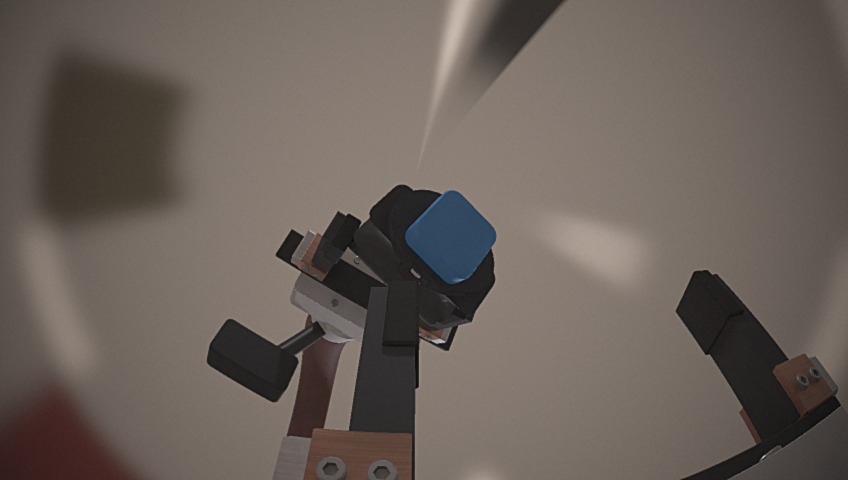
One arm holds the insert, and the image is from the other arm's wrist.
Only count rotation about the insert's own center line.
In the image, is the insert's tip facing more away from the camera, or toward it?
toward
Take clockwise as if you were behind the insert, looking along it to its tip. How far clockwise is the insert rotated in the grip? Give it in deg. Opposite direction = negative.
-15.4
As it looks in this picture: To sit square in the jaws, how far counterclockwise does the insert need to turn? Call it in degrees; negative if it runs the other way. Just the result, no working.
15.4
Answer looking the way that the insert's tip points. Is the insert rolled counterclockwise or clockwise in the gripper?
counterclockwise
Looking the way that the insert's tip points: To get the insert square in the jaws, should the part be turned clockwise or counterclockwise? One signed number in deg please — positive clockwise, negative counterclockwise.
15.4
